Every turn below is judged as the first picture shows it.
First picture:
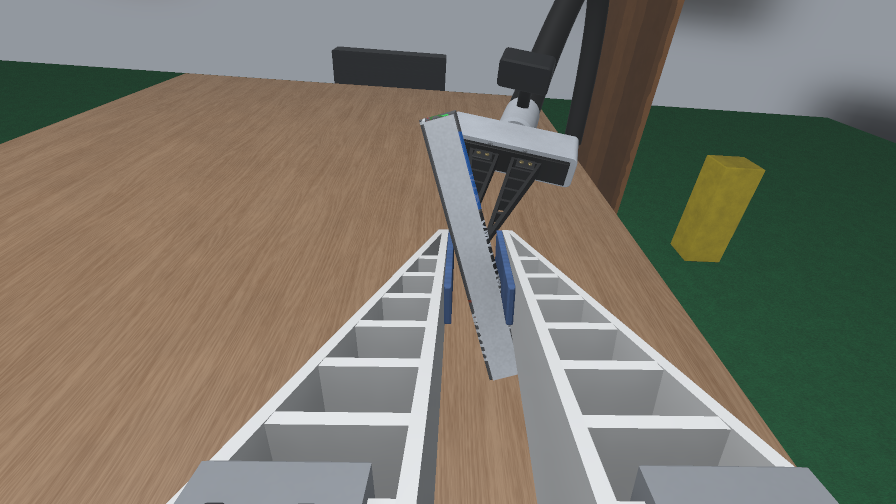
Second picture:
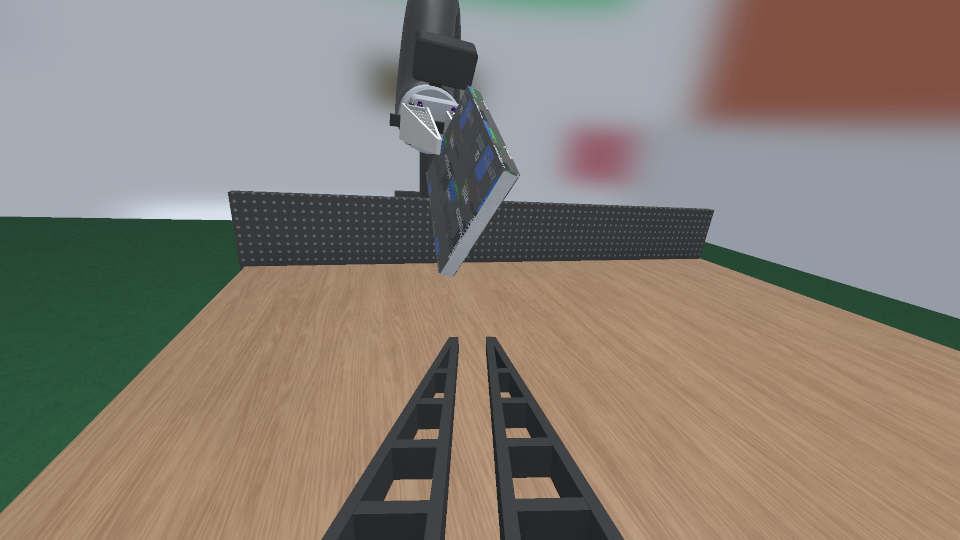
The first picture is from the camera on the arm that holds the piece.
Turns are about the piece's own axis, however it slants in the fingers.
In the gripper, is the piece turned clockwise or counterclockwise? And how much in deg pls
counterclockwise, 16 degrees

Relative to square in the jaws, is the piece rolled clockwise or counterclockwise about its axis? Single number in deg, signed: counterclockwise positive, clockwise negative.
16
